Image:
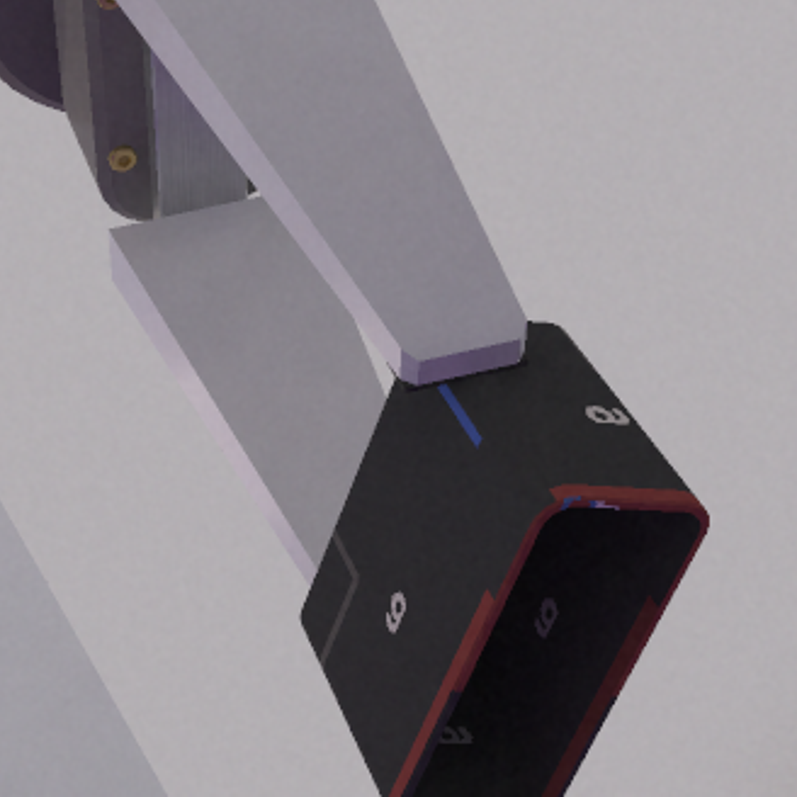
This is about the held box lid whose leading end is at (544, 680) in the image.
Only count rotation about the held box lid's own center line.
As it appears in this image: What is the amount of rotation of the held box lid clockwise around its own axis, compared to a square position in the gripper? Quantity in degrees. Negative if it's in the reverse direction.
+19

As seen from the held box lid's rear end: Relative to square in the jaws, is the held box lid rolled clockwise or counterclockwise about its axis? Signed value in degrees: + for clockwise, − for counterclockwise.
-19

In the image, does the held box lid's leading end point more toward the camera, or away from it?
Toward
